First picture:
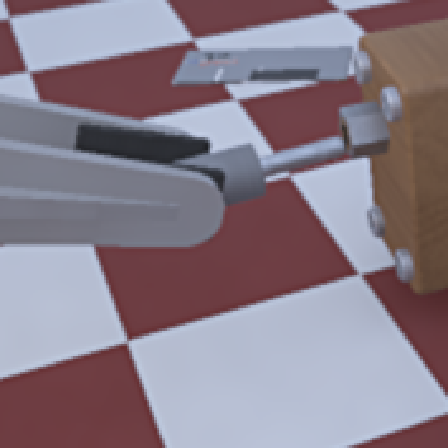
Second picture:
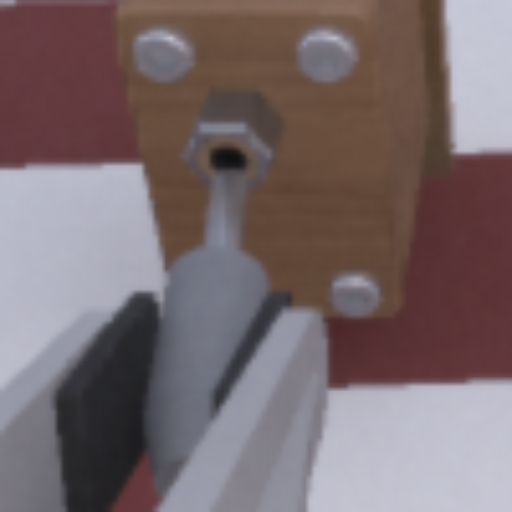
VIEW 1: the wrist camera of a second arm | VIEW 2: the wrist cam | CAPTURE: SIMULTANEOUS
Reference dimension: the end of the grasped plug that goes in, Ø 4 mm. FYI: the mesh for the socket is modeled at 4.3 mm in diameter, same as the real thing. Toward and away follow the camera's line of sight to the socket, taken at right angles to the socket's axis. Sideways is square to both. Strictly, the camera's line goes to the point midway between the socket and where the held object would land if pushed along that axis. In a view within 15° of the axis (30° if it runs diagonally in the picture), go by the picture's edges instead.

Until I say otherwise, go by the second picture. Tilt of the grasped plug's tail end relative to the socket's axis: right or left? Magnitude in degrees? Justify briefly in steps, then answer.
Leading end at (230, 179)
30 mm back along its center line: (207, 366)
If it were straight, that would be at (172, 366)
The difference has a component of 33.2 px right
At about 10.53 px/mm, that's 33.2 / 10.53 = 3.2 mm
Its tail end leans asin(3.2 / 30) = 6° that way, so its leading end points left
Answer: 6° right
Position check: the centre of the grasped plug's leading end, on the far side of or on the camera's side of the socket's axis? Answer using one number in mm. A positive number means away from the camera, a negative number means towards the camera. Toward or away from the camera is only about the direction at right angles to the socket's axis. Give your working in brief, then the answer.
The second picture: leading end at (230, 179), socket at (228, 160)
The first picture: leading end at (344, 145), socket at (345, 134)
Let g be the gap along the axis, d the offset away from the second picture's camera, and s the offset to the right in the second picture
s ≈ 0.9 mm
In the second picture it looks 2.0 mm out along the axis: 0.62 g + 0.78 d = 2.0
In the first picture it looks 0.7 mm out along the axis: 0.98 g + 0.16 d - 0.14 s = 0.7
Solving: g = 0.5 mm, d = 2.2 mm
Answer: 2.2
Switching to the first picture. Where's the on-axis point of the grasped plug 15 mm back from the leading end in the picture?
(271, 165)
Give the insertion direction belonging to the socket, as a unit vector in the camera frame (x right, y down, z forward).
[0.92, -0.22, 0.33]
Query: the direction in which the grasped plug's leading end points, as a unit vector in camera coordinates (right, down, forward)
[0.87, -0.28, 0.41]
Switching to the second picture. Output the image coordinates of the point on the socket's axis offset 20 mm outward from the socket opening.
(190, 277)
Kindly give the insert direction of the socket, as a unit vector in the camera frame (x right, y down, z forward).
[-0.01, -0.59, 0.81]
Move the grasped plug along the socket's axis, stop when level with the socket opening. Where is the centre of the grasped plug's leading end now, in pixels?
(231, 176)
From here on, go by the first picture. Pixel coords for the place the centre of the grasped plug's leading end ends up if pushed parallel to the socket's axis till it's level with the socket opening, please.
(346, 145)
